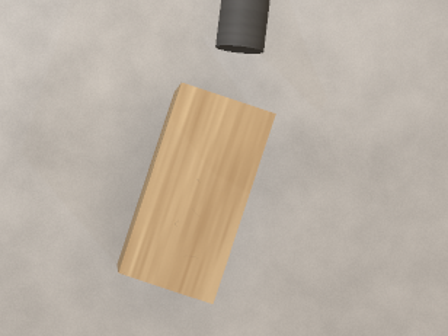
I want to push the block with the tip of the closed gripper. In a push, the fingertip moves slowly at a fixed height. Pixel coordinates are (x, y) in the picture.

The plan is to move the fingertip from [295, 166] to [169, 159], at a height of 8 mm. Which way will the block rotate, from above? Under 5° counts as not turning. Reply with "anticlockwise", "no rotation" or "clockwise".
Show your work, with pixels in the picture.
In the picture, it goes mostly left.
The center of mass is at [192, 193].
The push's line passes above the center of mass.
Pushing left, above the center of mass, turns it counterclockwise.
Answer: anticlockwise
